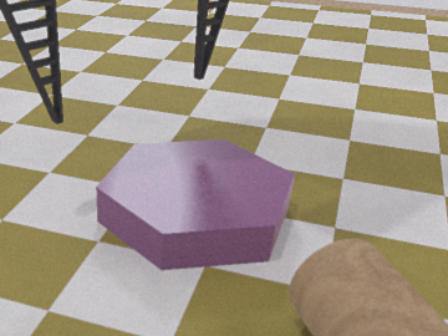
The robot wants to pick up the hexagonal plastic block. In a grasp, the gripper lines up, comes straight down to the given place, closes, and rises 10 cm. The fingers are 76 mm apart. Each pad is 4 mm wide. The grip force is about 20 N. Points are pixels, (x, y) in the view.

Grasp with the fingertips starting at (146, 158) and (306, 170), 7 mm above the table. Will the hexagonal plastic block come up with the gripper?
No.
